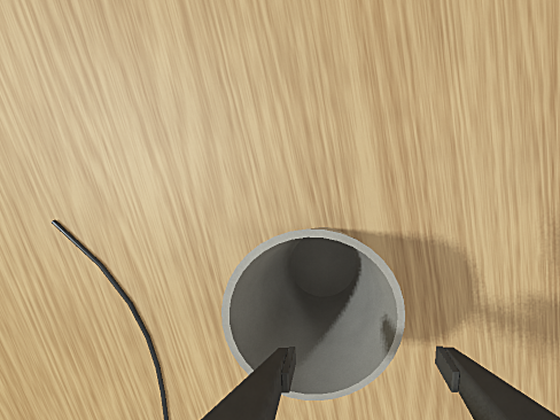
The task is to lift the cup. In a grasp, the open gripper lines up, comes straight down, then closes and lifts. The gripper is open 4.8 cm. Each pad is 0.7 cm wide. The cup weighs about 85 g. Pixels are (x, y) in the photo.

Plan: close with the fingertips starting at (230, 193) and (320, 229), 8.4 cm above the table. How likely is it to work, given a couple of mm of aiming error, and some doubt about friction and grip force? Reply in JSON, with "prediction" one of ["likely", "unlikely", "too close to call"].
{"prediction": "unlikely"}
